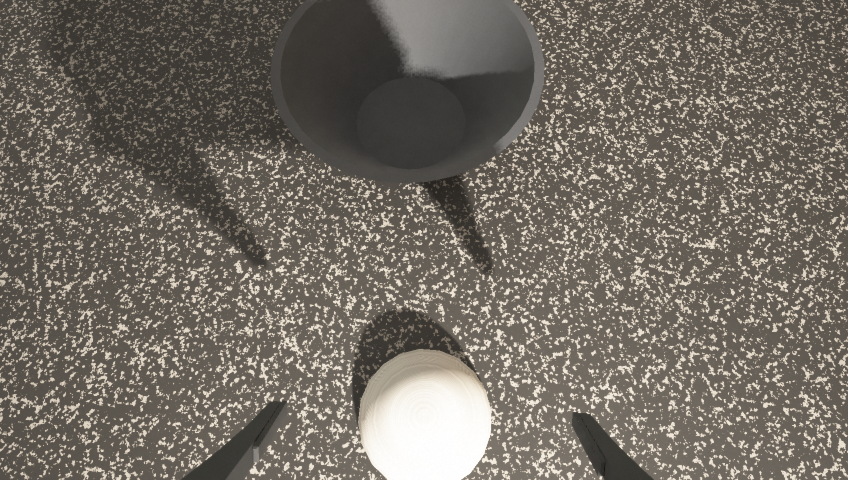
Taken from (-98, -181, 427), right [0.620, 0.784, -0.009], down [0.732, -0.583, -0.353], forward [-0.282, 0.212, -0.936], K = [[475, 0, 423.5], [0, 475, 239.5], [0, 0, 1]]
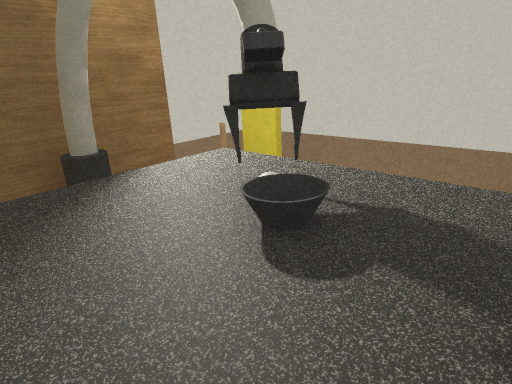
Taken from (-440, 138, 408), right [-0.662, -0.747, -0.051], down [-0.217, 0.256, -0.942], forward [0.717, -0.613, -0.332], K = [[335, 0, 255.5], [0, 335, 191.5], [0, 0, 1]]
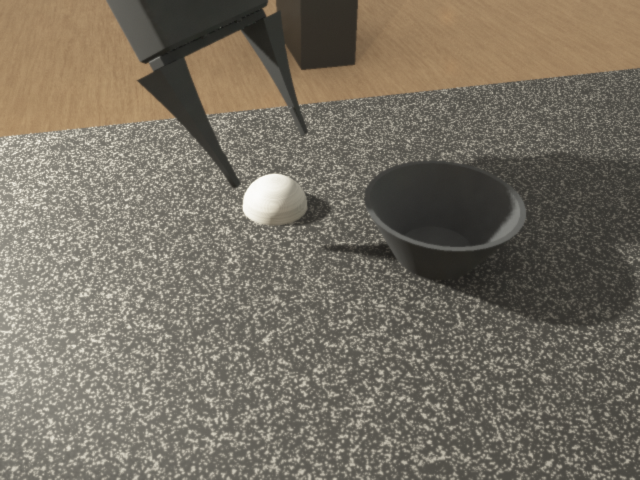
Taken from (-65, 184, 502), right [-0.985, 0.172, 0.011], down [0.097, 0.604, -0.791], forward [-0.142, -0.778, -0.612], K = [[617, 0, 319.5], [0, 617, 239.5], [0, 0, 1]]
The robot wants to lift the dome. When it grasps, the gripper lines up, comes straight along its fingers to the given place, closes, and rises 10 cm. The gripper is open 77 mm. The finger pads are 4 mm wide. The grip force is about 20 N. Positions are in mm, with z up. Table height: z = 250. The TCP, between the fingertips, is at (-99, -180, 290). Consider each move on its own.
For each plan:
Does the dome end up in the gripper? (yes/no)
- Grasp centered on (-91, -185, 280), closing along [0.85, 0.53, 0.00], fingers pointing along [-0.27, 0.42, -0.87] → no
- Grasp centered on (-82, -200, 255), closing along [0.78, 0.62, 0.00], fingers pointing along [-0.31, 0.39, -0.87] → no
